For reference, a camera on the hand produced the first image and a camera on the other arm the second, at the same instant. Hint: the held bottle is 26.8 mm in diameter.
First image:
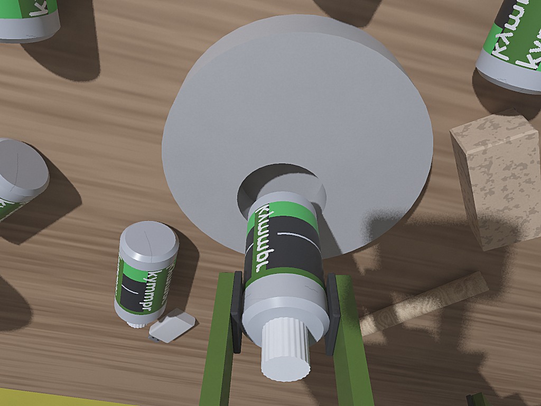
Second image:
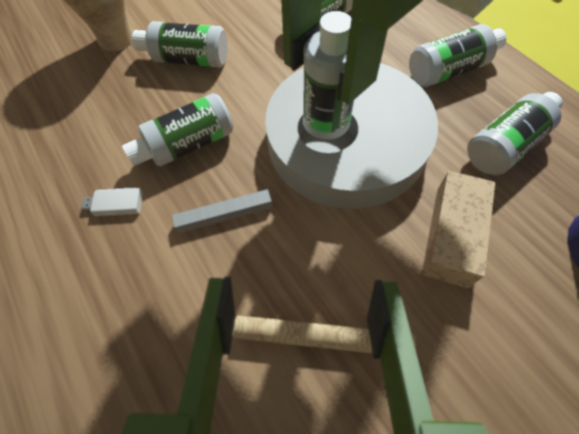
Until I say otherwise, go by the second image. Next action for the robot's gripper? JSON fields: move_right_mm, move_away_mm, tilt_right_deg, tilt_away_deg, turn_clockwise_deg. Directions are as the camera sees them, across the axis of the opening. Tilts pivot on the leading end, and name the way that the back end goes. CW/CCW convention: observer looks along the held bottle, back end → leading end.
{"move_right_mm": 1.2, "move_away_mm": 1.9, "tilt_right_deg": 0, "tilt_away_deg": 0, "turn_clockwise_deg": 0}
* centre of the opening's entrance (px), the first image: [281, 200]
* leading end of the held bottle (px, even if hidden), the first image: [282, 215]
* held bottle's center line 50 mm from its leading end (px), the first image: [284, 323]
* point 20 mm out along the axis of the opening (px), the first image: [281, 234]
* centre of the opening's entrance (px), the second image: [327, 127]
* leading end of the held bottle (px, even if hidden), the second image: [326, 122]
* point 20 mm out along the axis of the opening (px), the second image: [330, 103]
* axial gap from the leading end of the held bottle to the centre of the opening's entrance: 6.4 mm
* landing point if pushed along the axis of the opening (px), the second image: [325, 130]
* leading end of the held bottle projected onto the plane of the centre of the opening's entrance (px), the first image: [282, 205]
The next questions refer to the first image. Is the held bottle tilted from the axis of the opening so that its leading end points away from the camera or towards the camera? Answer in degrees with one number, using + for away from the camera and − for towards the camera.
0
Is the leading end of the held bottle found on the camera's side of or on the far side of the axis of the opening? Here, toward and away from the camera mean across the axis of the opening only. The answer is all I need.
far side
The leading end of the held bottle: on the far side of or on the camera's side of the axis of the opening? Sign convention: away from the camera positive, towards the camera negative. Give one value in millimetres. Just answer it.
2.3
